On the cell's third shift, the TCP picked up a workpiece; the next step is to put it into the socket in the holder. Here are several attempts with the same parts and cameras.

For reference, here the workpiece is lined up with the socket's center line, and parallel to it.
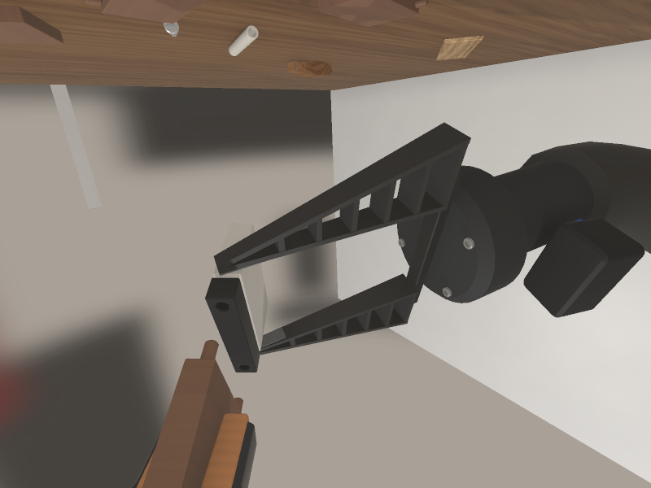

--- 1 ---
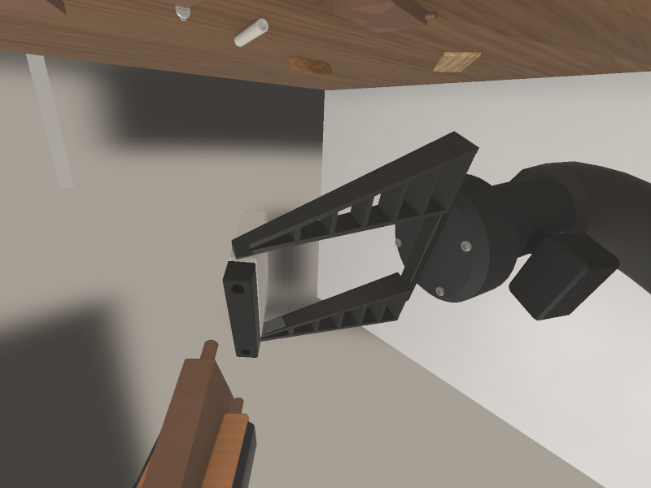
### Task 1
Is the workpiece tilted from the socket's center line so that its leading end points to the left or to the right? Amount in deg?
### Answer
0.0°
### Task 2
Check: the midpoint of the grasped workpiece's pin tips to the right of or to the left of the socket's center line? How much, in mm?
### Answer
1.5 mm left
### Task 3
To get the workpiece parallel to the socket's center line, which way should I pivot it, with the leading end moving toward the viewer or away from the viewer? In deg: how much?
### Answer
0.0°
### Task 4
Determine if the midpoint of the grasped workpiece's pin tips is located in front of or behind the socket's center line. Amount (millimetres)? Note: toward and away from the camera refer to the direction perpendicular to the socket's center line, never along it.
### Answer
2.0 mm behind
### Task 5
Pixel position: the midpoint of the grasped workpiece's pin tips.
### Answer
(227, 374)
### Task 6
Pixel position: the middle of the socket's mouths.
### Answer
(242, 325)
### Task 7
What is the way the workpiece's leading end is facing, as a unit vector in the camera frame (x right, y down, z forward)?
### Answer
[0.01, -0.70, 0.72]

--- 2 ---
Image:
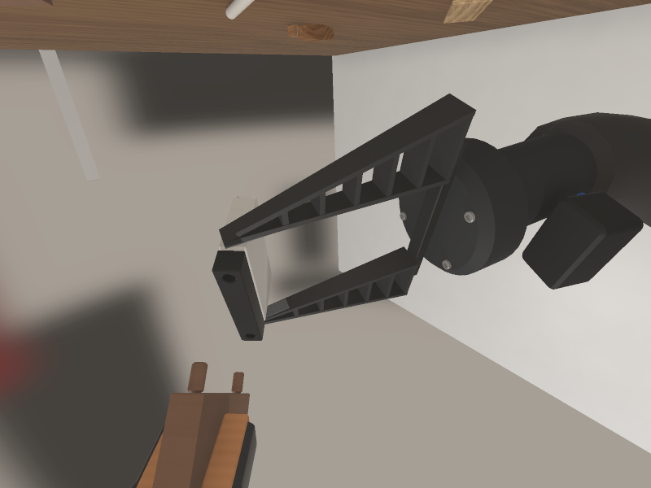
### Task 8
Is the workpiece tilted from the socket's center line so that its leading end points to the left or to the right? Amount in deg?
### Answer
4.3° left
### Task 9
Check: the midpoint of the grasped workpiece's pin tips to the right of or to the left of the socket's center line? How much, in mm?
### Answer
2.0 mm left
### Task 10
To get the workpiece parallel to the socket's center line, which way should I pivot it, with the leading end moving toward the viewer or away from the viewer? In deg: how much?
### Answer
15.6° away
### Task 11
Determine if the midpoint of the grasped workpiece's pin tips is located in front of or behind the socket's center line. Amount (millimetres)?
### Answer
4.1 mm in front
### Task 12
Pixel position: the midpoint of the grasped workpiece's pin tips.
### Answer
(223, 368)
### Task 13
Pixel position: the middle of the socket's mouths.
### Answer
(240, 311)
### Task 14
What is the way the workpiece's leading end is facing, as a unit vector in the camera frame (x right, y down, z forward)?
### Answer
[0.02, -0.91, 0.42]

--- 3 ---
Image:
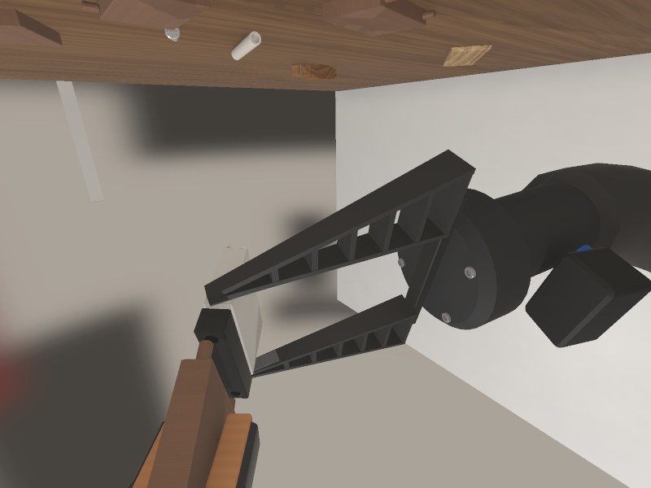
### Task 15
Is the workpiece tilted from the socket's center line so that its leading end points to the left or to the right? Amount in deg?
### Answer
4.9° left
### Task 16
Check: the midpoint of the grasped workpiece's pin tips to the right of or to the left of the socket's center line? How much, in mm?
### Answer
1.3 mm left
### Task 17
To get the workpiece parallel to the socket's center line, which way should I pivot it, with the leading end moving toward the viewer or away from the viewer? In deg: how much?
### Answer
1.8° toward
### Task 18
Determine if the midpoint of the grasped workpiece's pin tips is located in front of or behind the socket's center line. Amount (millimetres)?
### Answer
4.2 mm in front
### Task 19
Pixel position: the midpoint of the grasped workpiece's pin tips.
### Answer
(220, 374)
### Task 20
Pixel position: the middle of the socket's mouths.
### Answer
(225, 370)
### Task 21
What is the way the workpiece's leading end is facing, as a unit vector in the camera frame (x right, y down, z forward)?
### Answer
[-0.06, -0.70, 0.71]

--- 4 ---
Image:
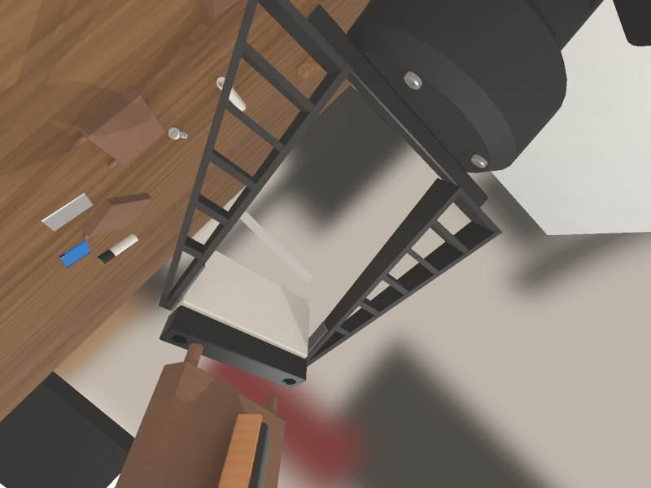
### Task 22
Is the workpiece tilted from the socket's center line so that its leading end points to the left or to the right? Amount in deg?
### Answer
1.6° right
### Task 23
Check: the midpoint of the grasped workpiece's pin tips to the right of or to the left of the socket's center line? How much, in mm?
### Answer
1.0 mm right
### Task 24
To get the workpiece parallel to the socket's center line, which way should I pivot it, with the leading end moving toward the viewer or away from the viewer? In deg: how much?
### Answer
2.3° away
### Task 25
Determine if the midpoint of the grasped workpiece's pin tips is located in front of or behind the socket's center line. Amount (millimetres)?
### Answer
2.4 mm behind
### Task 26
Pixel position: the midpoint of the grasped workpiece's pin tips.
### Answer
(239, 373)
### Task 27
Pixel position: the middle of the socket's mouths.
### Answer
(239, 362)
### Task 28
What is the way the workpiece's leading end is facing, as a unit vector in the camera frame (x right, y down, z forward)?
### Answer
[0.05, -0.71, 0.70]

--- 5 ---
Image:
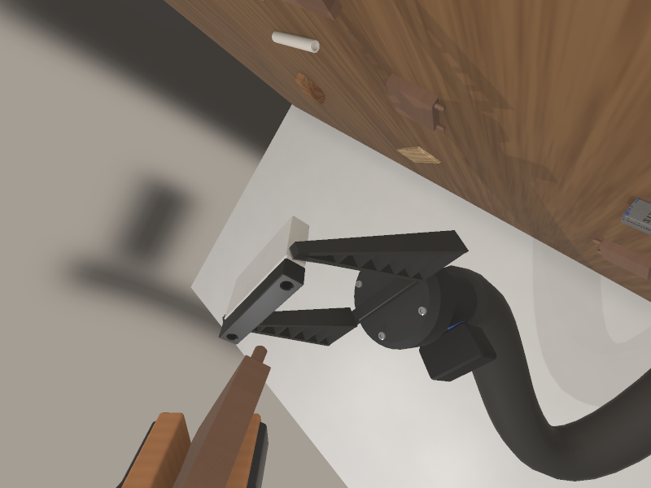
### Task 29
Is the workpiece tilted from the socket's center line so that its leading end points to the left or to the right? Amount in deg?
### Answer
11.4° right
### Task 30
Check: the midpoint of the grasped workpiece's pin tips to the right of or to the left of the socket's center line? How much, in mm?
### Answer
1.0 mm left
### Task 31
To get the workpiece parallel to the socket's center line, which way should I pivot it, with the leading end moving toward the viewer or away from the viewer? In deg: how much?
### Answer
5.4° toward
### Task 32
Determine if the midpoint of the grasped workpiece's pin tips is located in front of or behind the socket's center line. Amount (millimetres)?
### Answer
2.4 mm behind
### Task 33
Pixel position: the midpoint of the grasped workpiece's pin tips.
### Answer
(239, 381)
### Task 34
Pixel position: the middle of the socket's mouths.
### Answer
(257, 313)
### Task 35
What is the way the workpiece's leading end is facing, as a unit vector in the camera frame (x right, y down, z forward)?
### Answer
[0.19, -0.53, 0.83]

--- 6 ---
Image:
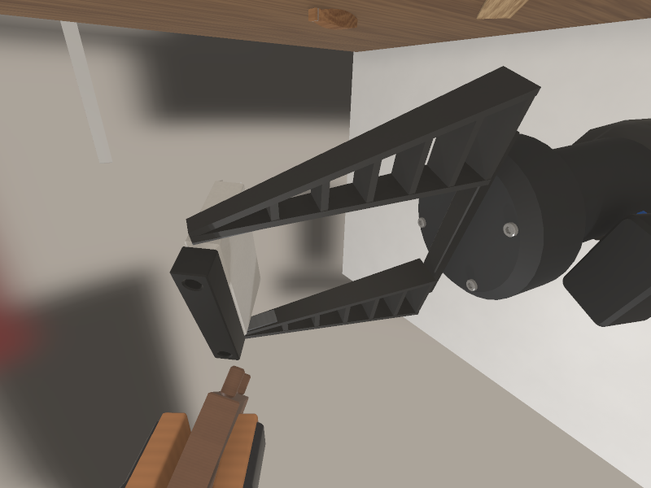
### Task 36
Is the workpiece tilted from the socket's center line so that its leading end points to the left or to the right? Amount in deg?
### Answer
7.6° right
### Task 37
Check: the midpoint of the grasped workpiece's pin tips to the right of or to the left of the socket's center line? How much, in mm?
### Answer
13.8 mm right
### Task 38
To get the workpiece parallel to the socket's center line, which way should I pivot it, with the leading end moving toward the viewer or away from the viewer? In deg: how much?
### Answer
17.1° away
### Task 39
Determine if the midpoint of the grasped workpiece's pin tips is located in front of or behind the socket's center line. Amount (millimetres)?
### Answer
14.3 mm behind
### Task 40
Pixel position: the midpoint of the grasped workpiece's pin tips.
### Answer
(243, 371)
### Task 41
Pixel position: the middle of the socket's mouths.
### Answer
(211, 325)
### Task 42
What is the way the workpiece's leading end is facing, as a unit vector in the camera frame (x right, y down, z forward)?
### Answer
[0.30, -0.85, 0.44]

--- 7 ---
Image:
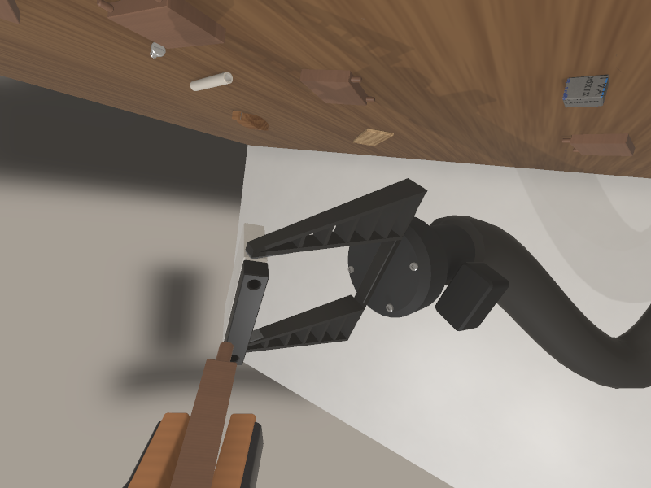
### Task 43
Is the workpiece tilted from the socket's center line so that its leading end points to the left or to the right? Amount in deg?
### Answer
10.1° right
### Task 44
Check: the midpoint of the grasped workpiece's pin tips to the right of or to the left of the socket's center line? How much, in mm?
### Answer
7.1 mm left
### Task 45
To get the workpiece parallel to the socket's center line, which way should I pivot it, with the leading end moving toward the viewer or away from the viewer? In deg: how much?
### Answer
10.9° away
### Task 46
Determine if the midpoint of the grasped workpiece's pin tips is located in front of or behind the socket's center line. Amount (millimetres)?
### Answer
1.1 mm in front
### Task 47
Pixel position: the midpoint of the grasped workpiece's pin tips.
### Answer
(222, 374)
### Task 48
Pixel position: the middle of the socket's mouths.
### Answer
(242, 325)
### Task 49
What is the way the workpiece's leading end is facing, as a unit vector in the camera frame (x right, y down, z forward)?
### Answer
[0.01, -0.70, 0.72]
